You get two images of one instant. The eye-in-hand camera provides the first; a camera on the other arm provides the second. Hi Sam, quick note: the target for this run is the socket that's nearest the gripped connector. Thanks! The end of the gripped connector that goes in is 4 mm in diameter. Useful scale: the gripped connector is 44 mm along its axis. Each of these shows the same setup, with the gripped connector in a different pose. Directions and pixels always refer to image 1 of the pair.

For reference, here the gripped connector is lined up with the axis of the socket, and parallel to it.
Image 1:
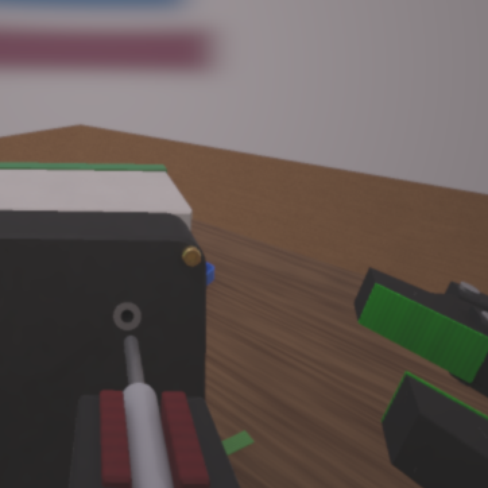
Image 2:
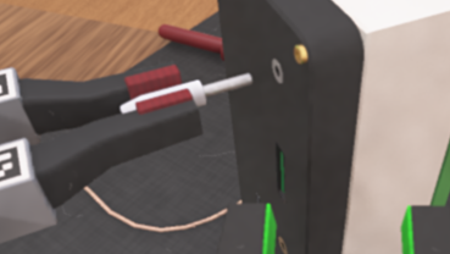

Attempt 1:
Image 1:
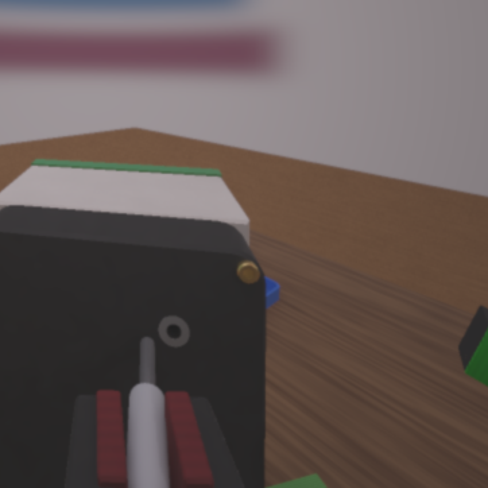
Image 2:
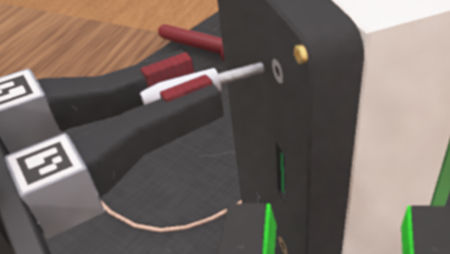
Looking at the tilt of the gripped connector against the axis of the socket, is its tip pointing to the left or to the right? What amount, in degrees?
0°
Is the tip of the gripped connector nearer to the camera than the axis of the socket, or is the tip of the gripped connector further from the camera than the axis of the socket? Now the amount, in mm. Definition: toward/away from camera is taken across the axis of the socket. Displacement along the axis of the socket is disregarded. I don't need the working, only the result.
2 mm further
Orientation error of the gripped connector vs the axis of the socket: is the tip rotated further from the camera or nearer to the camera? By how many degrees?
0°
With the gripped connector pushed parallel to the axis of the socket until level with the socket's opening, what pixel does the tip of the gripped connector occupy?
(147, 336)
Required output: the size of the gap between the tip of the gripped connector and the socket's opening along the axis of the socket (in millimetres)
2

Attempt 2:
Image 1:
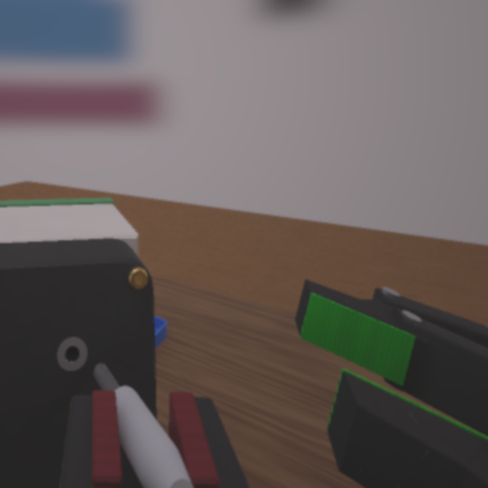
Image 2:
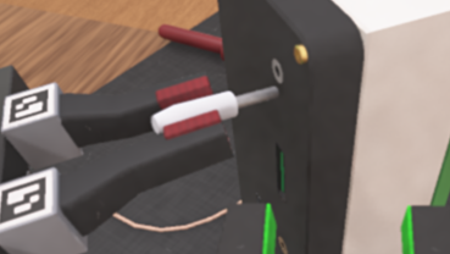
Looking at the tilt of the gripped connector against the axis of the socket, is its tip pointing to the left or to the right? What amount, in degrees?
10° left
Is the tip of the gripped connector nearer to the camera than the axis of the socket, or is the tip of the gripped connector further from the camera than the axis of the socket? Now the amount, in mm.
4 mm further
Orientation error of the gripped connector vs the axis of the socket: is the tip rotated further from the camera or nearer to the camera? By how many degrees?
7° further
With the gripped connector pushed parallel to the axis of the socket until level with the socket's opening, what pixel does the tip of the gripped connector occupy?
(97, 361)
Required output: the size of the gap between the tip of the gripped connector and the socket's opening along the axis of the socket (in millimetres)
4

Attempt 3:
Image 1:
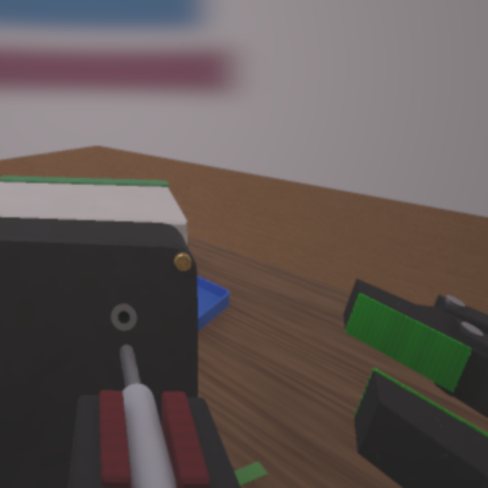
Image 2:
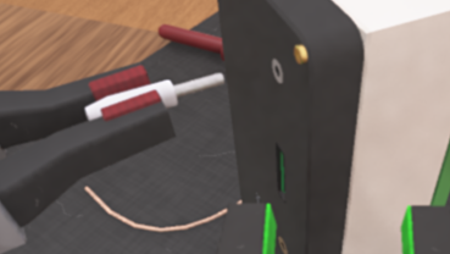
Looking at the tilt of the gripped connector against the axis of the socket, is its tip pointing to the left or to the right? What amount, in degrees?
5° left
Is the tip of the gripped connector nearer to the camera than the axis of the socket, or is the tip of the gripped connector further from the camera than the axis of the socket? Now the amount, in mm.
3 mm nearer
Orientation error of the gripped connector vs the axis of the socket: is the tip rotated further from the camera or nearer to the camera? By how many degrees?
3° further
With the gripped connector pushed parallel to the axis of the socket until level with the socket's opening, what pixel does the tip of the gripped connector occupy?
(123, 307)
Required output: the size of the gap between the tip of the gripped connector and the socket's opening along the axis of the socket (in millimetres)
20
